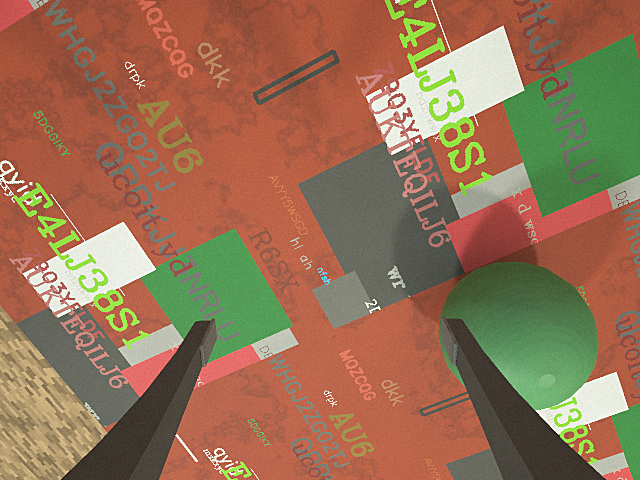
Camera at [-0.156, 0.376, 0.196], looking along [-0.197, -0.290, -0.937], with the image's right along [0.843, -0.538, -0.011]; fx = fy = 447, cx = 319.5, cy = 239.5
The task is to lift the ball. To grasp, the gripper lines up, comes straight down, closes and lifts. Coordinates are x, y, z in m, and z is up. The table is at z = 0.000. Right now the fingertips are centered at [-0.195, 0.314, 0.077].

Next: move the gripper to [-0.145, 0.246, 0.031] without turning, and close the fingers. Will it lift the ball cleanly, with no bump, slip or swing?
Yes

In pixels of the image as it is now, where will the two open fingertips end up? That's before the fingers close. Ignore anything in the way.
[431, 333] and [594, 332]

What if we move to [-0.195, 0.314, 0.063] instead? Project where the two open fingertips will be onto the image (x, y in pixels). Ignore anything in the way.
[225, 306] and [430, 304]

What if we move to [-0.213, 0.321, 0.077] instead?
[155, 338] and [377, 336]

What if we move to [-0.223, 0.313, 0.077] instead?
[147, 371] and [362, 369]

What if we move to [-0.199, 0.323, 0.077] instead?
[188, 312] and [415, 310]

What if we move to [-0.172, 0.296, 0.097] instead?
[307, 375] and [566, 373]

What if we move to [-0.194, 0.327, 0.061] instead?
[205, 274] and [413, 272]

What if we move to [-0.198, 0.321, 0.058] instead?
[210, 288] and [410, 286]
